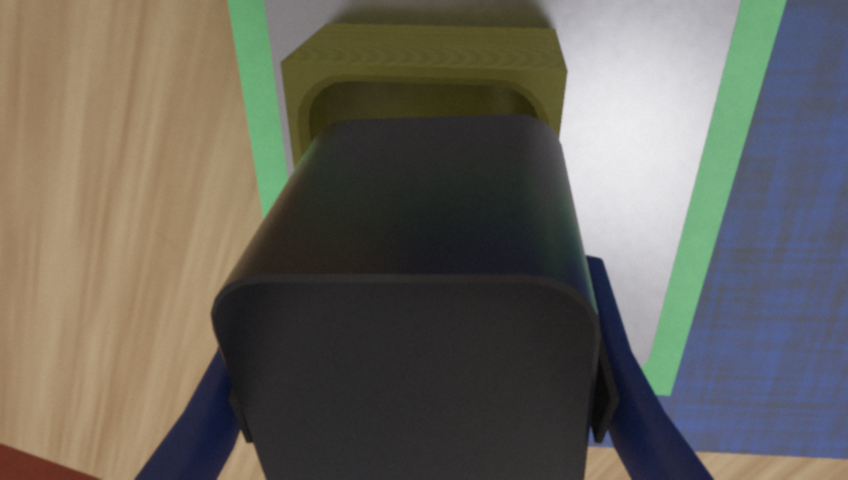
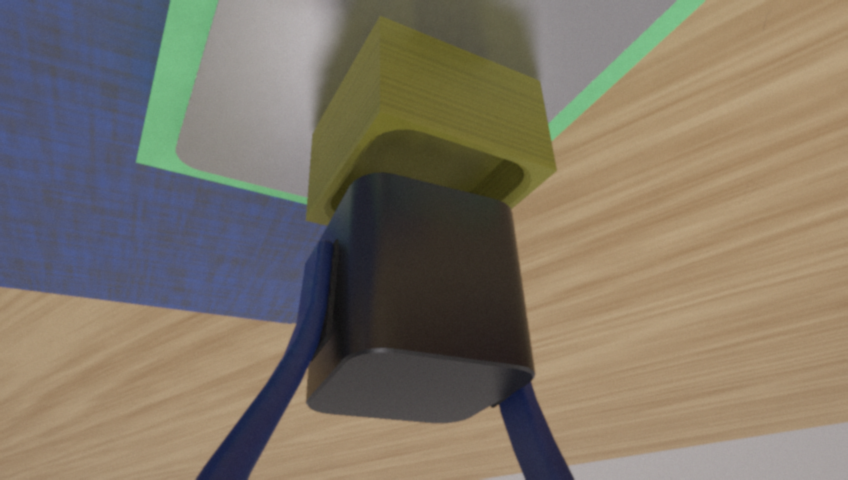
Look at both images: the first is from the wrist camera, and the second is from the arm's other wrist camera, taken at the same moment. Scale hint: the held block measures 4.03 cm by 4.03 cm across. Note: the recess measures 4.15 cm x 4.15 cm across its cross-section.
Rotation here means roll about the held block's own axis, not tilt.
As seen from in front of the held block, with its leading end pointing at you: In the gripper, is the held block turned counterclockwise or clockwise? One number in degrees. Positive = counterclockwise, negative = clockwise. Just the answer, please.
-4
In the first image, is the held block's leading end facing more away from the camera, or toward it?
Away
